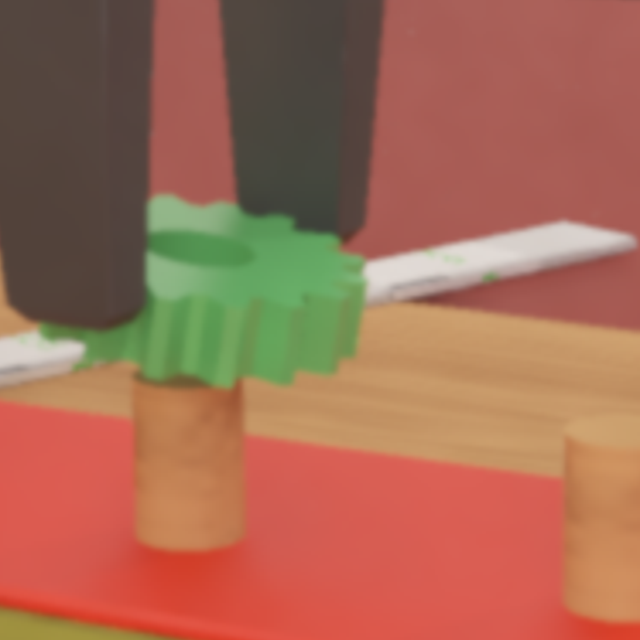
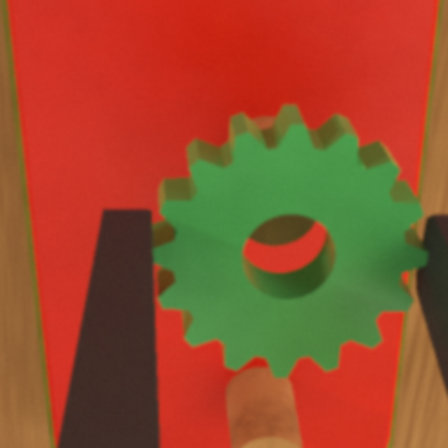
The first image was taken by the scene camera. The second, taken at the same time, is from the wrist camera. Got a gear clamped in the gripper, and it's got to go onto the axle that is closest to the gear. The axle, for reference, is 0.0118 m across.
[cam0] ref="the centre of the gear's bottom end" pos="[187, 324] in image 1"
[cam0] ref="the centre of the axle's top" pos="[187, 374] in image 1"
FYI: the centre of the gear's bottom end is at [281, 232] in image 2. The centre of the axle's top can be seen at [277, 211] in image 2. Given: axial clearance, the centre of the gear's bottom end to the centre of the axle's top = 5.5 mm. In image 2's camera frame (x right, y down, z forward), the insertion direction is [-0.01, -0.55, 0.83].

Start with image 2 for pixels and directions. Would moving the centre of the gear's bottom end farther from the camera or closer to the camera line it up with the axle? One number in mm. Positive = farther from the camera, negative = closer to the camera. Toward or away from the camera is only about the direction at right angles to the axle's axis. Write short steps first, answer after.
Image 2: leading end at [281, 232], axle at [277, 211]
Image 1: leading end at [187, 324], axle at [187, 374]
Let g be the gap along the axis, d the offset away from image 2's camera, and s the offset to the right in image 2
s ≈ 0.0 mm
In image 2 it looks 2.9 mm out along the axis: 0.54 g + 0.84 d = 2.9
In image 1 it looks 5.3 mm out along the axis: 0.97 g + 0.08 d - 0.24 s = 5.3
Solving: g = 5.5 mm, d = -0.1 mm
Answer: 0.1

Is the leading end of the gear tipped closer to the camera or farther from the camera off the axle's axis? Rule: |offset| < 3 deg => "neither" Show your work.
If it were straight, the gear would be seen about 34° from end-on
It's seen about 24° from end-on
Its rear end leans 34 - 24 = 10° closer to the camera, so its leading end points farther from the camera
Answer: Farther

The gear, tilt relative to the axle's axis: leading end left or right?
Left

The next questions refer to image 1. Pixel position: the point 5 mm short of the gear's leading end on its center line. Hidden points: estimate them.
[193, 279]

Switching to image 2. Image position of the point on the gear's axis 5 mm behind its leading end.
[285, 246]

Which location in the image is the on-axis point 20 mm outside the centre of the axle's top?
[294, 295]

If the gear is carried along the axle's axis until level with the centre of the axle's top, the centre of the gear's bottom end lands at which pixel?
[277, 210]

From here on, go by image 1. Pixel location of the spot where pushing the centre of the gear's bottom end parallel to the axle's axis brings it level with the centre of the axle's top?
[188, 374]

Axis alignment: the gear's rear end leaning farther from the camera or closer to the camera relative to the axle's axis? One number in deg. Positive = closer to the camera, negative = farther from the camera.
5

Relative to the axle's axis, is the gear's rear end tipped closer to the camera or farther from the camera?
Closer
